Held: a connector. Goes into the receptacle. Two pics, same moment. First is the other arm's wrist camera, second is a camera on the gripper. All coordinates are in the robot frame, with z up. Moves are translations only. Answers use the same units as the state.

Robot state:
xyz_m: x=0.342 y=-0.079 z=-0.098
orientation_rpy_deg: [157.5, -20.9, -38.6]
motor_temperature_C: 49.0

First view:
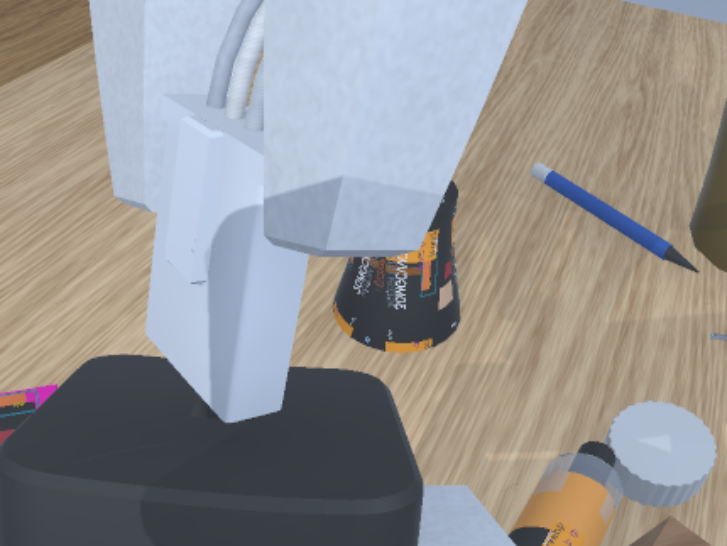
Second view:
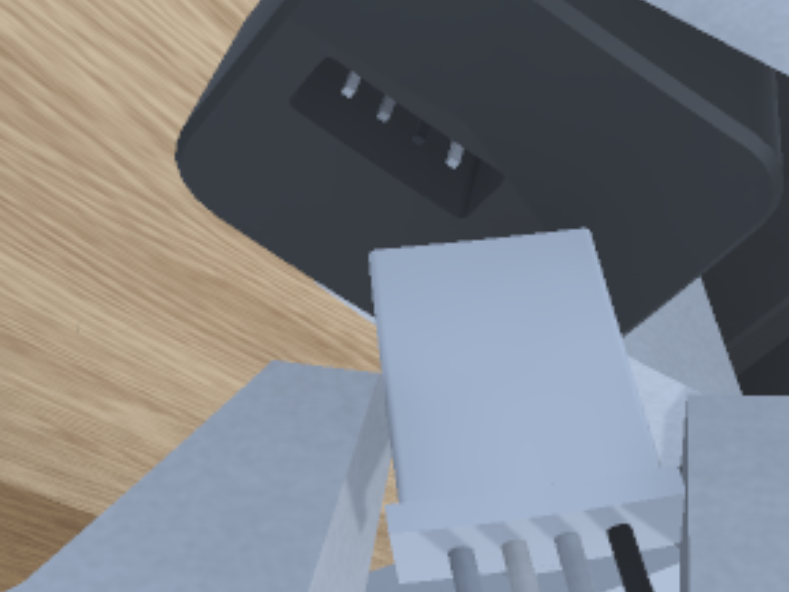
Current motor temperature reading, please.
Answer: 49.0 C
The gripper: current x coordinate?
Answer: 0.342
